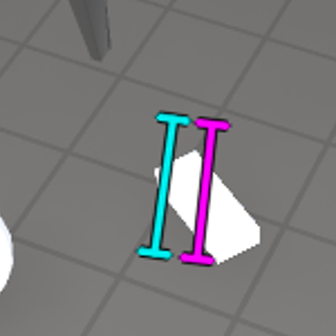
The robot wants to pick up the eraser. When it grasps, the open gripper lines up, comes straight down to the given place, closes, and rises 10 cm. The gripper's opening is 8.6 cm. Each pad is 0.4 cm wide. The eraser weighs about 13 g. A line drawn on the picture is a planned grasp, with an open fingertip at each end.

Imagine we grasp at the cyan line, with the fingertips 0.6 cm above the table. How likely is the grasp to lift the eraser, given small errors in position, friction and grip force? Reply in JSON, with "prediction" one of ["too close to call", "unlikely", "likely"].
{"prediction": "unlikely"}
